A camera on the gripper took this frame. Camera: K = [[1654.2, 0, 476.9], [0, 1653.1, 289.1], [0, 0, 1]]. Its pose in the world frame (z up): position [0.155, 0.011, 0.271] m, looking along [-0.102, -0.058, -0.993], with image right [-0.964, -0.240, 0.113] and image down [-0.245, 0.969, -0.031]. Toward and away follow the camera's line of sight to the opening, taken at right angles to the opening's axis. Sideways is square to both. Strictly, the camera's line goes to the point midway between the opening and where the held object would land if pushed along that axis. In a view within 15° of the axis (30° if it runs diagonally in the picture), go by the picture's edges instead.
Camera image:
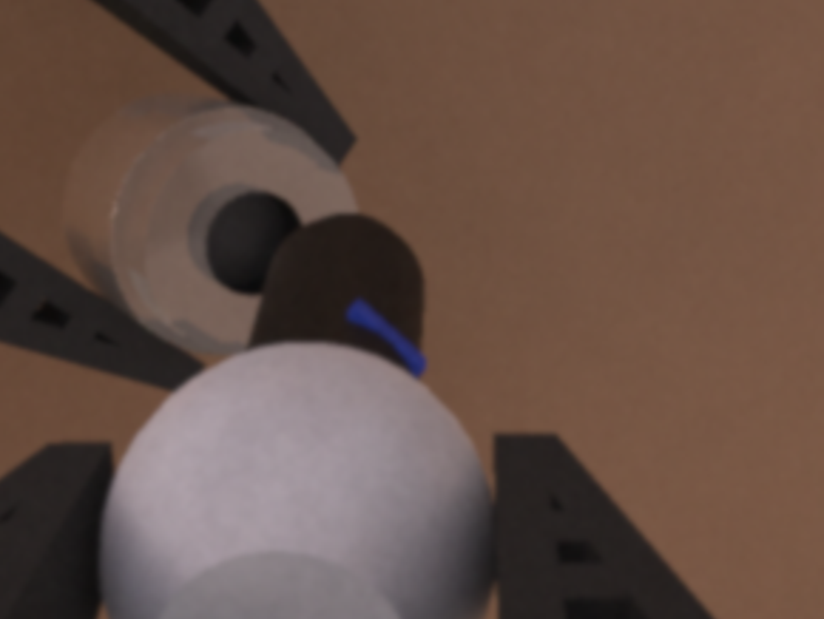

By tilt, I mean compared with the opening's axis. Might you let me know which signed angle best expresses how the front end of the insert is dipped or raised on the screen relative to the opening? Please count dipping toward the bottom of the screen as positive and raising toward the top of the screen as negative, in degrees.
-22°

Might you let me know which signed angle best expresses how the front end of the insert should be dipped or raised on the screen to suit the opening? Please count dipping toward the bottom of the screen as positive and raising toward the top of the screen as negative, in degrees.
+22°

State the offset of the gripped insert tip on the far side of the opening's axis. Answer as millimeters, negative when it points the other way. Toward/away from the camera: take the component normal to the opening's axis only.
-1.1

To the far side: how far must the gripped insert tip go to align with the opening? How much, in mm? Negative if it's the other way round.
1.1

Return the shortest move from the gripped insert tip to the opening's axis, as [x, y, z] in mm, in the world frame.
[-0.6, 2.0, -0.6]

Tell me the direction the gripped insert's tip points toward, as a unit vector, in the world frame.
[0.01, -0.43, -0.90]

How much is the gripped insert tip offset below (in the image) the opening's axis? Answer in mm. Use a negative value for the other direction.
-1.9

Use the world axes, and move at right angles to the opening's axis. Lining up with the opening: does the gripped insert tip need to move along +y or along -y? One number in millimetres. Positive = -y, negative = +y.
-2.0

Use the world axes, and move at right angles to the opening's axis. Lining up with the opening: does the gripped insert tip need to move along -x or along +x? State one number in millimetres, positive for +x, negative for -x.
-0.6

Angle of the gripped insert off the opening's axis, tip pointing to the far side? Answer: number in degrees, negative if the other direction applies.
22

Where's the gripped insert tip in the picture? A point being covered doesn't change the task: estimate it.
(350, 265)

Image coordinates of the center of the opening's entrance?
(255, 244)

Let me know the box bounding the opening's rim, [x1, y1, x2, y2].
[205, 191, 305, 296]

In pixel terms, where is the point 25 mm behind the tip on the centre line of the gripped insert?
(330, 381)

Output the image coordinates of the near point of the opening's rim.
(210, 223)

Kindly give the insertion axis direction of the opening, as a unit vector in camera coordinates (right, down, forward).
[-0.49, -0.20, 0.85]

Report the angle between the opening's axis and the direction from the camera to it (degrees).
25

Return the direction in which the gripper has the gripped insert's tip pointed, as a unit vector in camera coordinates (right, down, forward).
[-0.01, -0.39, 0.92]

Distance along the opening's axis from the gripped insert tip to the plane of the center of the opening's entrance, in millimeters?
23.8 mm

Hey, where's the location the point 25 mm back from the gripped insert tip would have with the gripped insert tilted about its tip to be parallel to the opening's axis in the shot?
(480, 322)

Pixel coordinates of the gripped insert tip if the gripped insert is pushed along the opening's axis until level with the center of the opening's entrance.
(255, 224)
